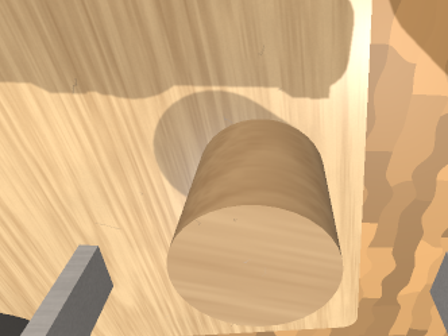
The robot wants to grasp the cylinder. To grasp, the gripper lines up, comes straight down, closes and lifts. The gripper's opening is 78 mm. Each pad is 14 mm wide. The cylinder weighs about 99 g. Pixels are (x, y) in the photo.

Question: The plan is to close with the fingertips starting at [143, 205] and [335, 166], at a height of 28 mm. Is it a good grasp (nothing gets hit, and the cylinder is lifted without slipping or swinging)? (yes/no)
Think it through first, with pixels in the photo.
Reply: Way in: clear.
The fingers overlap it by 32 mm from their tips.
Width at the pads: 56 mm
Once gripped, the pads press on it about 10° from head-on.
Weight: about 99 g
Center of mass: [259, 217], 16 mm horizontally from the middle of where it's gripped
The pads can hold that.
Answer: yes
